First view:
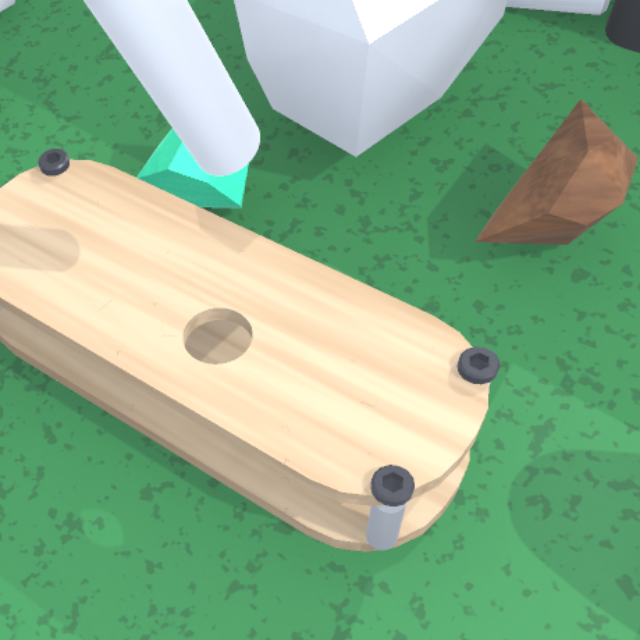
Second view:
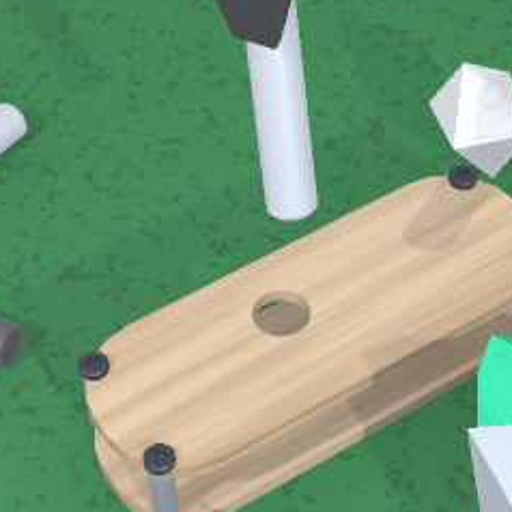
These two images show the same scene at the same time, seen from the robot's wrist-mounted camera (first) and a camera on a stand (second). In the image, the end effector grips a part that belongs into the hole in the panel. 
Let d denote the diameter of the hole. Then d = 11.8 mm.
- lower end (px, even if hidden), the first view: [230, 149]
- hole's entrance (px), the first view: [217, 335]
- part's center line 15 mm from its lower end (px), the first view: [188, 83]
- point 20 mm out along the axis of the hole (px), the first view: [209, 256]
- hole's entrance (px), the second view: [281, 313]
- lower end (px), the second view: [292, 211]
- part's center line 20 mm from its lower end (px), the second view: [281, 112]
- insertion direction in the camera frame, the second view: [0.04, 0.69, 0.72]
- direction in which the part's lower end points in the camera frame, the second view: [0.12, 0.90, 0.43]
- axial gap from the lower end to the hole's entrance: 37 mm
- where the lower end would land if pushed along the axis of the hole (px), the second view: [294, 334]
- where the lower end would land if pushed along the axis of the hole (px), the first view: [241, 313]
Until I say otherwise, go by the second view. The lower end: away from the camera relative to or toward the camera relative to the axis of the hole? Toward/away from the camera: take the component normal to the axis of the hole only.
toward
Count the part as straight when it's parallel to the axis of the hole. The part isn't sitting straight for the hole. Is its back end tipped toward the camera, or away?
Away
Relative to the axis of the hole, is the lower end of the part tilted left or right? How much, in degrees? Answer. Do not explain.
right, 5°
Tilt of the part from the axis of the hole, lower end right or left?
right
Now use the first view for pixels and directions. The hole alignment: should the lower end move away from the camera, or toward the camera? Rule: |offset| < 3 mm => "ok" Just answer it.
toward
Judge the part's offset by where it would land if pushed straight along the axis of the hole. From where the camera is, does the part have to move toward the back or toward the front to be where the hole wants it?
front
